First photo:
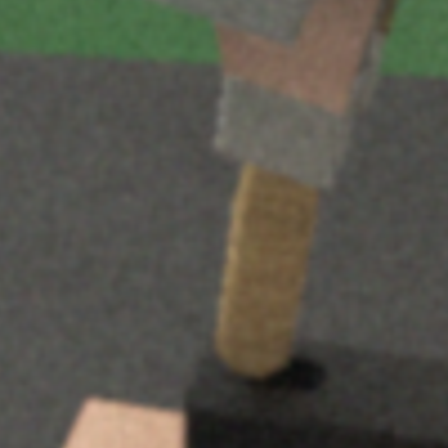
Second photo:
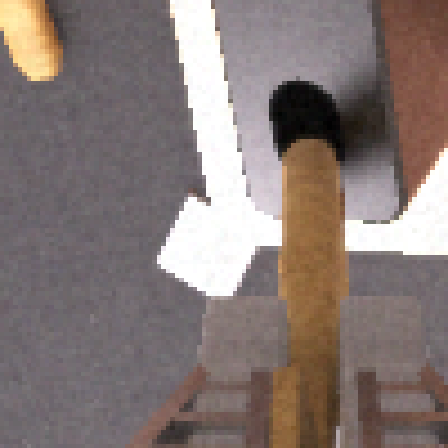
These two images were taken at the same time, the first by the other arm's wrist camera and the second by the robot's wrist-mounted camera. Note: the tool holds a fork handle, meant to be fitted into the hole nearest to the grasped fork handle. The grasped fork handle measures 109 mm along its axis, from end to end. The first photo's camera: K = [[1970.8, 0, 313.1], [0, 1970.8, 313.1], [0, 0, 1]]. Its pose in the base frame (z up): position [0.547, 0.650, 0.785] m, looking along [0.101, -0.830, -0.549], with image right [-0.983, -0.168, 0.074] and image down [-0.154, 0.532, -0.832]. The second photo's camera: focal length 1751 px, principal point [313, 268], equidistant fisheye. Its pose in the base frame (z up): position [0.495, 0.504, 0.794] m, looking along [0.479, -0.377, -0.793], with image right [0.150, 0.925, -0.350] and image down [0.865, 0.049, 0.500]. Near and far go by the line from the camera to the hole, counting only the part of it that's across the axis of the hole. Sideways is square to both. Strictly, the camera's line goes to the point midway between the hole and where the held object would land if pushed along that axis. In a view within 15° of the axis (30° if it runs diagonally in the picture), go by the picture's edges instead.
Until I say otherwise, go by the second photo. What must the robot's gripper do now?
Tilt the fork handle's back end 11° to the left and 20° further from the camera, pivoting on its leading end. Roll it 6° clockwise, as seen from its back end. Move the fork handle 3.4 mm to the left and 2.9 mm nearer to the camera. Then slide it straight in.
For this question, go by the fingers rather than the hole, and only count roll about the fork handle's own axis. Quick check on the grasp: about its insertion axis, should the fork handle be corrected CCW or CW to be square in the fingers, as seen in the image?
CW
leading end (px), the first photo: [250, 363]
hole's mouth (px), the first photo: [282, 371]
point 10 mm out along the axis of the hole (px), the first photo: [286, 311]
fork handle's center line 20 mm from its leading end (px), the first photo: [264, 281]
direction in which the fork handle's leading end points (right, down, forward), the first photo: [-0.11, 0.56, 0.82]
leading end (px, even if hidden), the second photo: [314, 168]
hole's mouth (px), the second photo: [306, 131]
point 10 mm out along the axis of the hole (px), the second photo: [274, 170]
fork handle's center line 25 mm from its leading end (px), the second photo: [314, 249]
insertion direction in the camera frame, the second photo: [0.35, -0.50, 0.79]
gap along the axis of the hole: 0.9 mm
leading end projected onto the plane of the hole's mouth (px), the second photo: [317, 165]
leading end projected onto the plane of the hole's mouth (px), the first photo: [250, 368]
